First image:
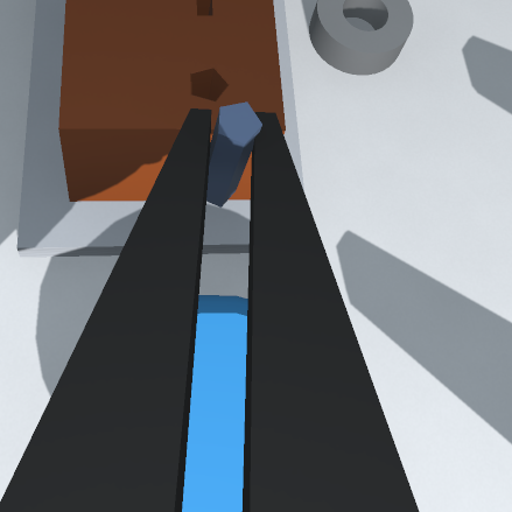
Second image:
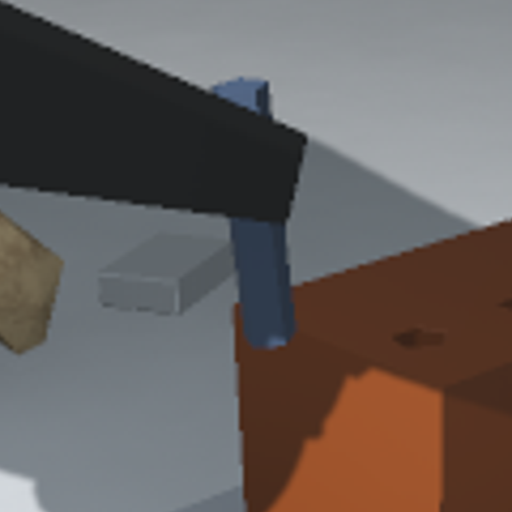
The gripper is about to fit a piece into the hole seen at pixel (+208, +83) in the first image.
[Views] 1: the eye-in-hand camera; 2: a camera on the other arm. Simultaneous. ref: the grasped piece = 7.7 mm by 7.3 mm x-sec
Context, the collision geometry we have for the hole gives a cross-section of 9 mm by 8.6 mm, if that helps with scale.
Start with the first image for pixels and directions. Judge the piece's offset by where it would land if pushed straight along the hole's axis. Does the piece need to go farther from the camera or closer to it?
Farther from the camera, by 29 mm.

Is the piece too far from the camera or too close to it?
Too close to the camera, by 29 mm.

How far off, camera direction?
29 mm too close to the camera.

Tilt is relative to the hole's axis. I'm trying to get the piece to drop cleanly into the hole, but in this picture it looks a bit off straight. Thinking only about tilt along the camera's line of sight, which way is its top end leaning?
Toward the camera

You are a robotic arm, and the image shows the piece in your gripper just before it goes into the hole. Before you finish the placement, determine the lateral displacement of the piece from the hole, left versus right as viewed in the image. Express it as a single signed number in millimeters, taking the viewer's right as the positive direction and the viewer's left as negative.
+6 mm

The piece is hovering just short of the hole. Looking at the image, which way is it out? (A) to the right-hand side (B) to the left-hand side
A

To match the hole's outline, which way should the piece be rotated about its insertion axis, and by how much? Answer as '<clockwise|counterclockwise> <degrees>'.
counterclockwise 6

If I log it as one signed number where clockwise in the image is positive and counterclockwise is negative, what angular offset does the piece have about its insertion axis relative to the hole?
6°
